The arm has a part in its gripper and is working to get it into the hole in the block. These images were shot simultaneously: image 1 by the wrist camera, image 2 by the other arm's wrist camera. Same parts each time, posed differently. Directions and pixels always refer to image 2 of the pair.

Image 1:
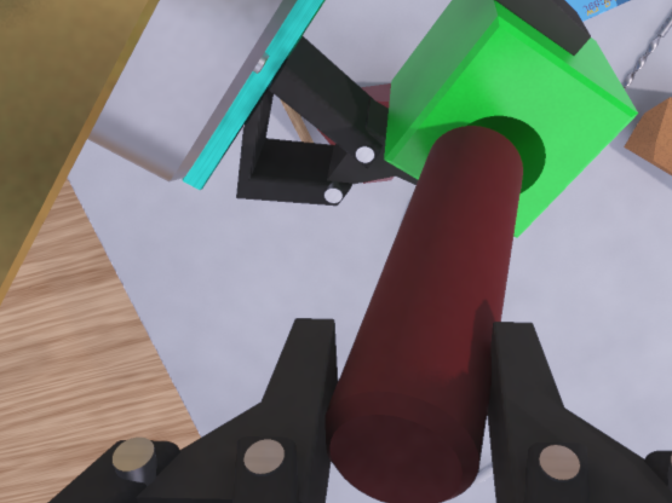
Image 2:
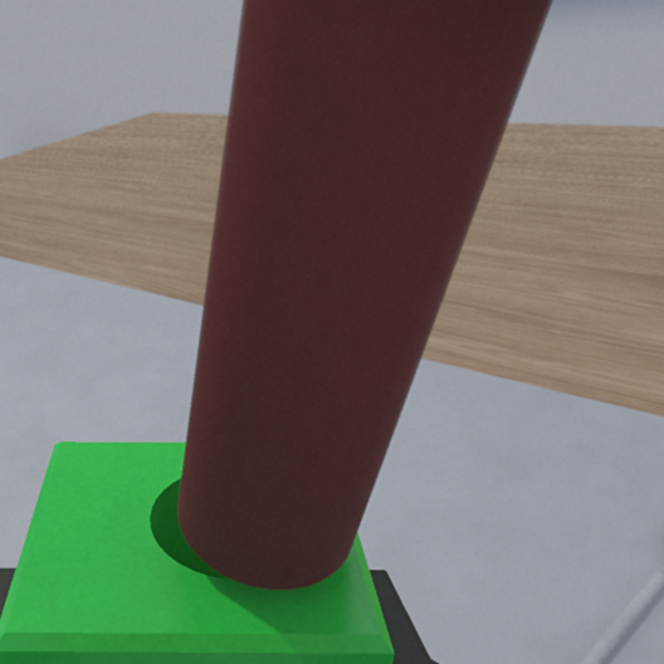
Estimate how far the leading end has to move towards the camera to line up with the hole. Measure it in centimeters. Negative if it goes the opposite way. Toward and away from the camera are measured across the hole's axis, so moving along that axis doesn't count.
-0.36
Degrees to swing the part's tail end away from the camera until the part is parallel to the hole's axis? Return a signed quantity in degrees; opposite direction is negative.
9
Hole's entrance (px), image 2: (237, 517)
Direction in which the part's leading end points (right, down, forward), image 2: [-0.10, 0.78, 0.61]

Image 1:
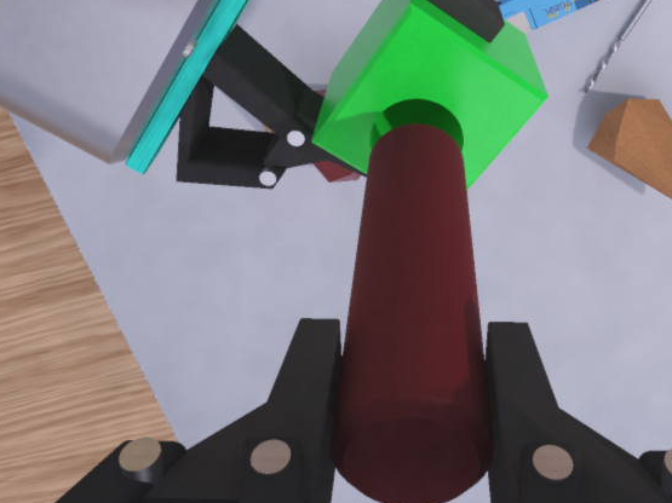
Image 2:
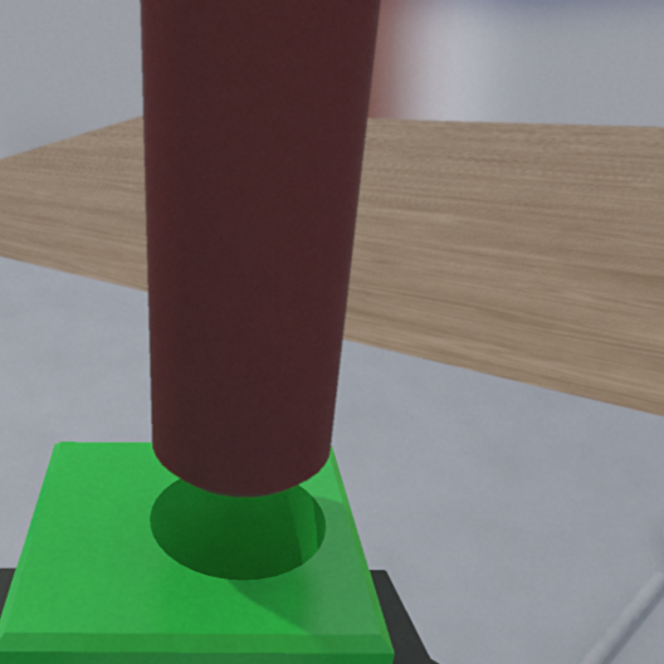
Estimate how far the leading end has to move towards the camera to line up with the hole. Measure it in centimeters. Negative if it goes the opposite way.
0.00
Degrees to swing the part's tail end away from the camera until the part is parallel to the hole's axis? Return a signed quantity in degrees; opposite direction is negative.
0
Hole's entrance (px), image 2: (237, 517)
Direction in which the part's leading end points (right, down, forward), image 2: [0.00, 0.88, 0.47]

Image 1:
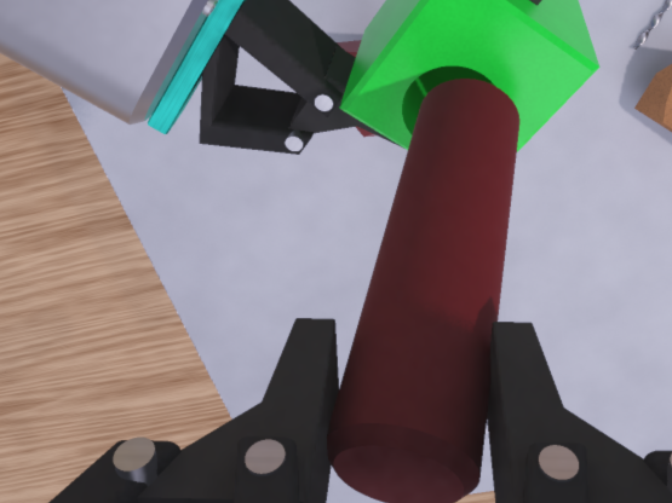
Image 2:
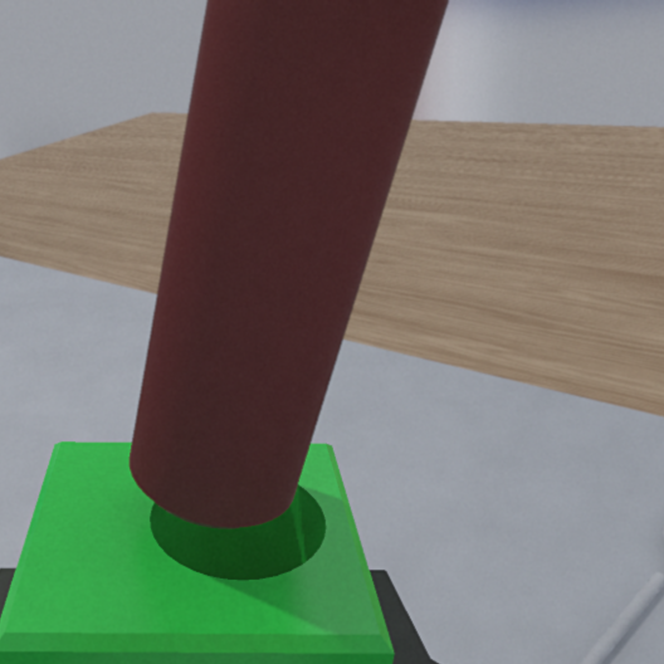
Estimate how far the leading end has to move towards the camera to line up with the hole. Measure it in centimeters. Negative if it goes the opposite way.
0.21
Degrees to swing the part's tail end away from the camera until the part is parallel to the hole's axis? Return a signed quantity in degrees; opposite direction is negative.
0
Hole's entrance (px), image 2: (237, 517)
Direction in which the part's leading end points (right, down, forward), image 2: [-0.18, 0.86, 0.47]

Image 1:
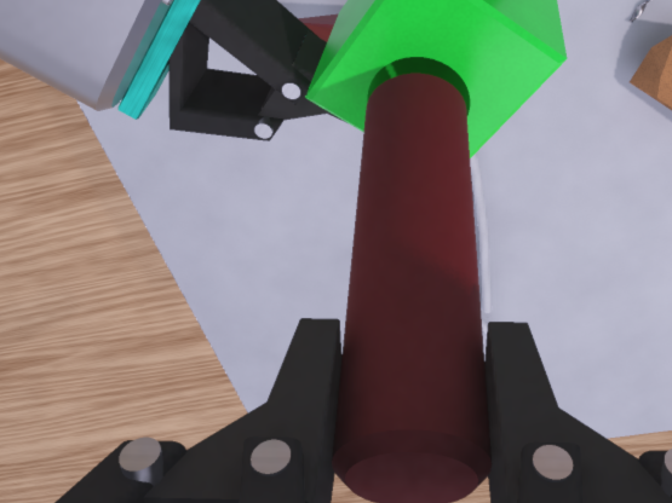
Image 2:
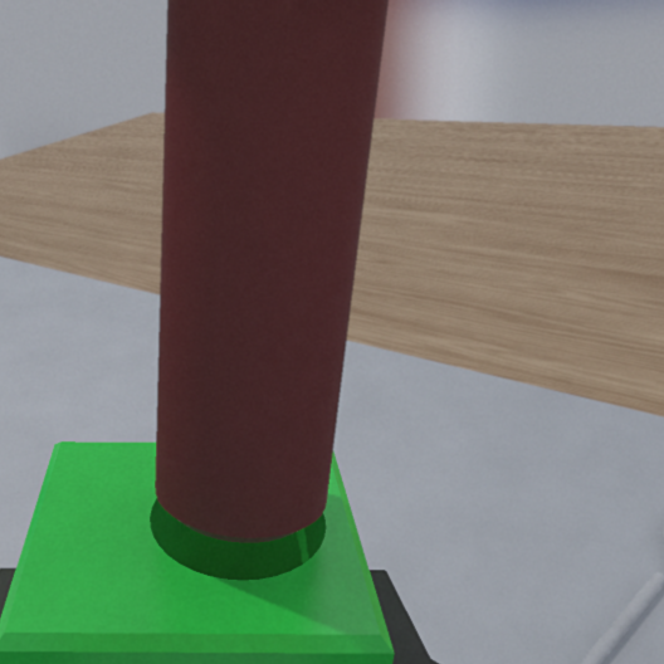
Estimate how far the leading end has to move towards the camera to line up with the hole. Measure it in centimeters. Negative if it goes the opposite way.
-0.02
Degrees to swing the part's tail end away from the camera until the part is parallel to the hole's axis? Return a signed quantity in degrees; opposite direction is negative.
-7
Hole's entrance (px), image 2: (237, 517)
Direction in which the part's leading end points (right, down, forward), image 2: [-0.04, 0.93, 0.36]
